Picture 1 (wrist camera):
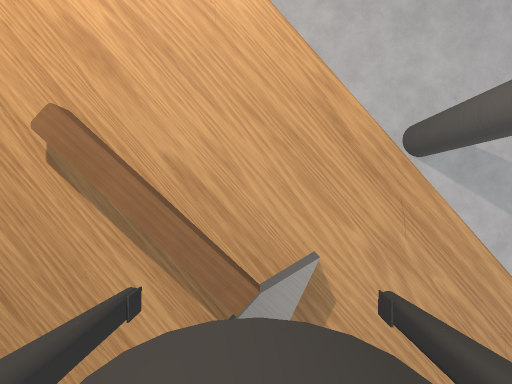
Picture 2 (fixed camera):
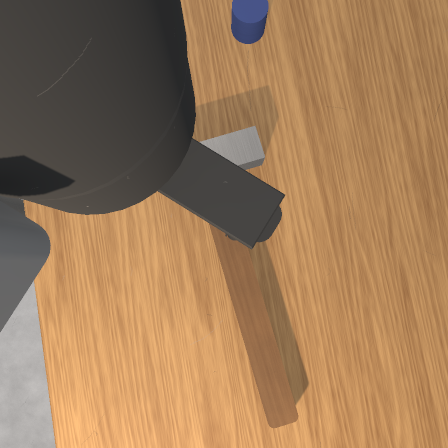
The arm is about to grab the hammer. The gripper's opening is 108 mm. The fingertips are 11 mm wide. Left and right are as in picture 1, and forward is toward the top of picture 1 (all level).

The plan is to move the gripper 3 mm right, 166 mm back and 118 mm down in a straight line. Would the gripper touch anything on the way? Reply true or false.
false
